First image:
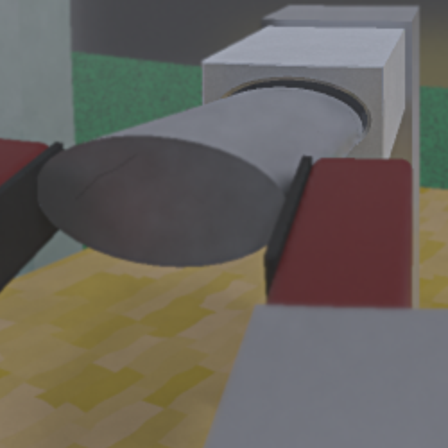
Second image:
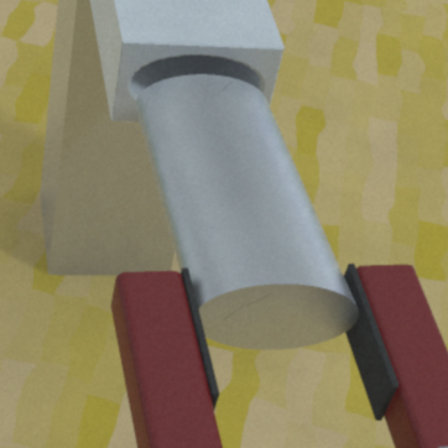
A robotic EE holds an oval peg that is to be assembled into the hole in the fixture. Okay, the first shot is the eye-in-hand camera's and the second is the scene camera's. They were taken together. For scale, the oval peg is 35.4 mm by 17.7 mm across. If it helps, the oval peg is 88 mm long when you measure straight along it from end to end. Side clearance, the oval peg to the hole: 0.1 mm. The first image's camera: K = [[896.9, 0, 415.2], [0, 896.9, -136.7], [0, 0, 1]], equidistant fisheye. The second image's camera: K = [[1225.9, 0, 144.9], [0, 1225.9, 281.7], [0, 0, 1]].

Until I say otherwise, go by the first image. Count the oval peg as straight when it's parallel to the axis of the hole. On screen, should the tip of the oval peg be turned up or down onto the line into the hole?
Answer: up
